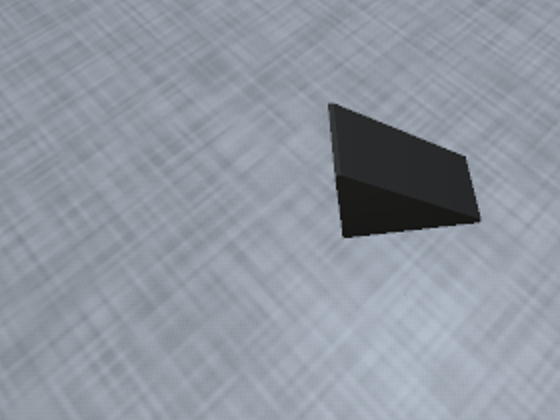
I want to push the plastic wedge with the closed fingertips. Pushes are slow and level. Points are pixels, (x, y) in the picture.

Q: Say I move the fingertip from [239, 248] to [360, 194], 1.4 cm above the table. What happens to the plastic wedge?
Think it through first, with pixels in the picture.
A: In the picture, it goes mostly right.
The center of mass is at [387, 179].
The push's line passes through the center of mass.
Pushing right, through the center of mass, slides it with almost no turn.
Answer: It slides along with almost no turn.
